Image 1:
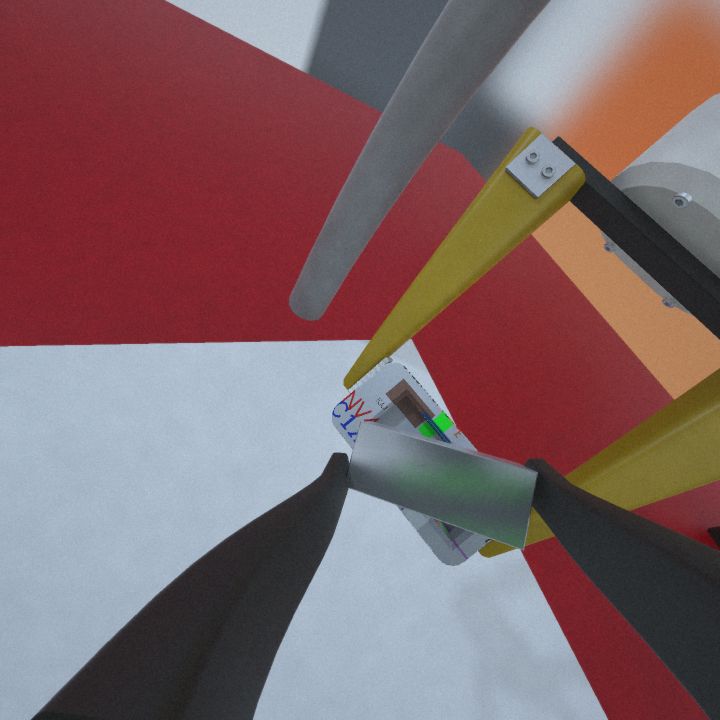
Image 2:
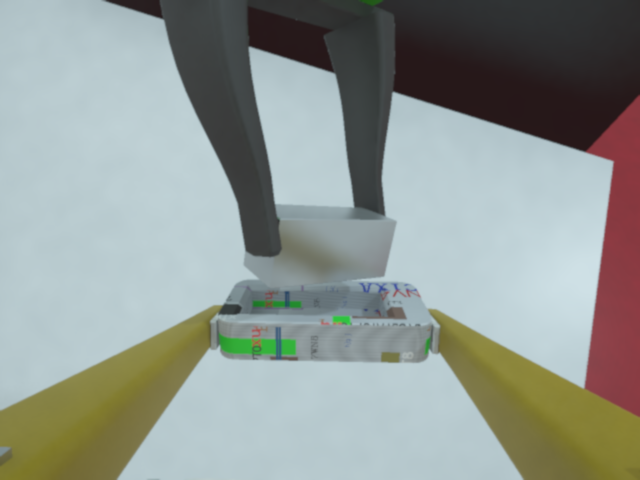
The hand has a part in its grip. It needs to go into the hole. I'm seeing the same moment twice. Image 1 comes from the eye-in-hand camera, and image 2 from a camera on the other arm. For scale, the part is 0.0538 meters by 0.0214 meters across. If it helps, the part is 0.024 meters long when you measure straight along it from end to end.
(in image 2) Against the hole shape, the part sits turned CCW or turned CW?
CCW
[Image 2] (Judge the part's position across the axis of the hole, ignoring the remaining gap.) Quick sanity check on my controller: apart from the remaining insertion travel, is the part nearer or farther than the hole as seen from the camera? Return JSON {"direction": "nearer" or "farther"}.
{"direction": "nearer"}
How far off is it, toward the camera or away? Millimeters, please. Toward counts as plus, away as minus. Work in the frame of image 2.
+2.6 mm
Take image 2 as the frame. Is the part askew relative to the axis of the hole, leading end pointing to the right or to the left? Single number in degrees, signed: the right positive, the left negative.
-9
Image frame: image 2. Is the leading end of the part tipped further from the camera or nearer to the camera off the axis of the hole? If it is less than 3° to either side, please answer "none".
none
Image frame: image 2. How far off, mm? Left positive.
-0.8 mm
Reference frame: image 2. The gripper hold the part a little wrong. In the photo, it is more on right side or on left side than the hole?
Right side
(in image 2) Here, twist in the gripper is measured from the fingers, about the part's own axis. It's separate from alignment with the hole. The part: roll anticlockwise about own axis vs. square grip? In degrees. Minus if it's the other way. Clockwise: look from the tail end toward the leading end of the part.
-14
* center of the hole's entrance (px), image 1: [428, 467]
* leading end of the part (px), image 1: [435, 469]
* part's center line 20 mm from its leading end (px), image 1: [434, 477]
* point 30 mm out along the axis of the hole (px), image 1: [437, 489]
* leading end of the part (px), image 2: [317, 272]
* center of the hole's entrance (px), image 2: [315, 299]
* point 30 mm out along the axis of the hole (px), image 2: [315, 228]
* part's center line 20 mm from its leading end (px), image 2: [326, 223]
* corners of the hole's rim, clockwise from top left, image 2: [251, 286], [380, 288], [388, 314], [239, 311]
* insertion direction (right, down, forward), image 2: [-0.01, 0.96, 0.29]
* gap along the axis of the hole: 12.9 mm
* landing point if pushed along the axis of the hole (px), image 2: [317, 301]
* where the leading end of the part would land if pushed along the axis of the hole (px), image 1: [432, 461]
